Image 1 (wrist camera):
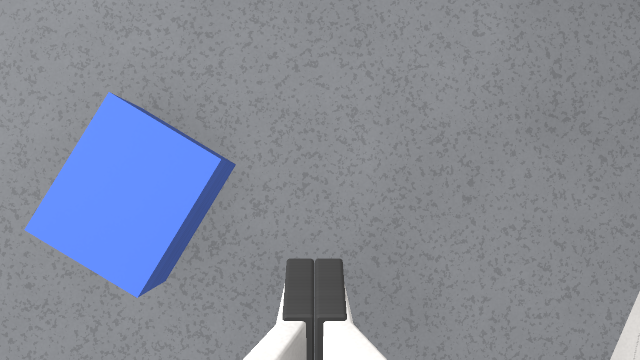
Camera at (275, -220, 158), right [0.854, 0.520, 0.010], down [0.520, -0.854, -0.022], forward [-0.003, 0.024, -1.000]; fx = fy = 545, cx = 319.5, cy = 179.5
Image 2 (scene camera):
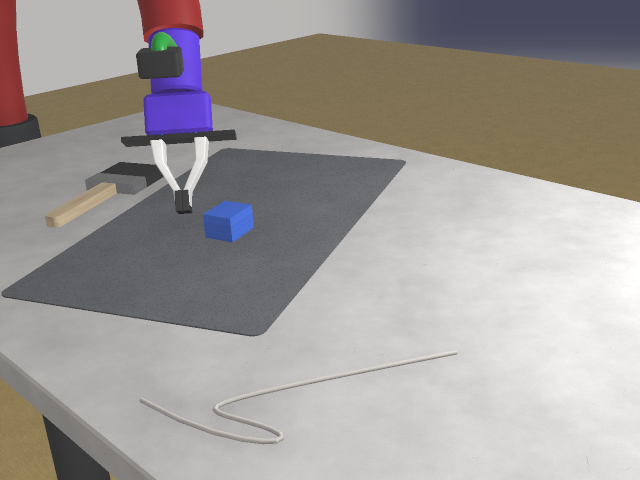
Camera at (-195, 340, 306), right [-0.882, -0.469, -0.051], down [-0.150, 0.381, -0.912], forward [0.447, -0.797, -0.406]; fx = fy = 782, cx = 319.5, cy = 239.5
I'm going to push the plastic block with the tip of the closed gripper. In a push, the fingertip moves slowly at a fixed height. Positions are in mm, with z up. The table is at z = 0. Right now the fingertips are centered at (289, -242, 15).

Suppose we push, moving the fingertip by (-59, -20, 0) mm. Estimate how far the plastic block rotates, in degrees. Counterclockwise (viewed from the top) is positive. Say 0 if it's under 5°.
-52

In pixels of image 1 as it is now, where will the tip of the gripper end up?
(81, 242)
